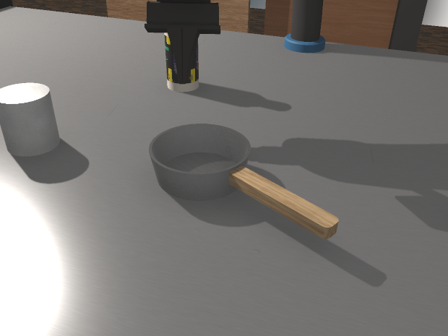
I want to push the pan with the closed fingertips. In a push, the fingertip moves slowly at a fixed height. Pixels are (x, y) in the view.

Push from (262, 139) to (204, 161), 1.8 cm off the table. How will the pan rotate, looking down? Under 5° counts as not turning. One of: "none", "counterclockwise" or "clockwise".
counterclockwise
